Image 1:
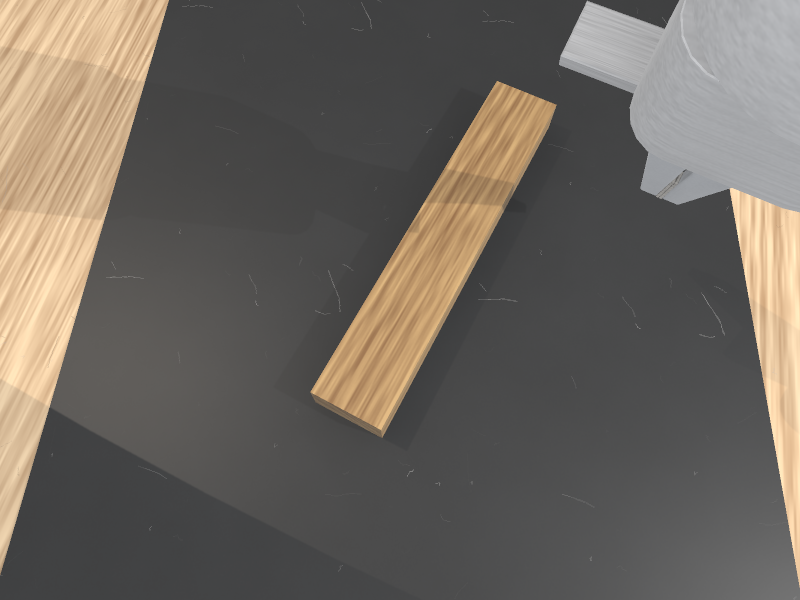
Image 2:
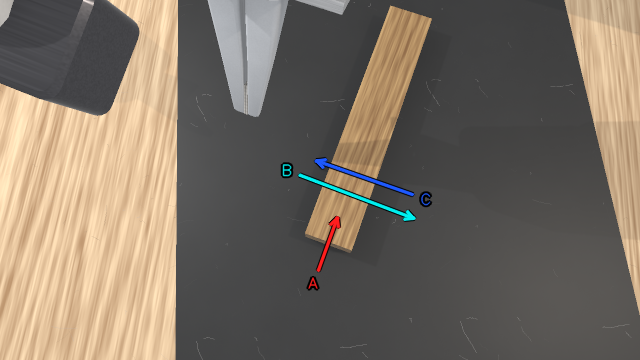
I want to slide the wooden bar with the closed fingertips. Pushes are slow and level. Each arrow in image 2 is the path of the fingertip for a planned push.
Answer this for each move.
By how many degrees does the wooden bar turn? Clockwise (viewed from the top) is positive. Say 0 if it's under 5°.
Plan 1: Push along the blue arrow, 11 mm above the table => 28
